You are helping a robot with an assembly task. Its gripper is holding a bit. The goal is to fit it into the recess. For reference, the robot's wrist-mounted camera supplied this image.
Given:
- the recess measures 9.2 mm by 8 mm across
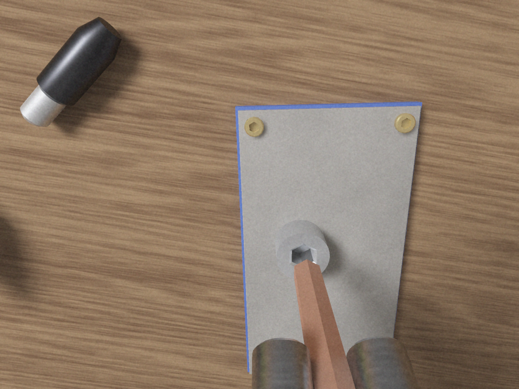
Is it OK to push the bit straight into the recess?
No. Move the bit 0.49 cm away from the viewer. Then guide it straight in.
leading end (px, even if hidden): [306, 271]
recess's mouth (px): [303, 257]
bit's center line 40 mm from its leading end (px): [329, 373]
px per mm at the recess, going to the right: 2.8
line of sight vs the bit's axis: 32 degrees
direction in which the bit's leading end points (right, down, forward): [0.01, -0.33, 0.94]
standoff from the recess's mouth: 1.72 cm
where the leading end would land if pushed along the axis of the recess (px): [300, 245]
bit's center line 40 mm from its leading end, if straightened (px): [329, 373]
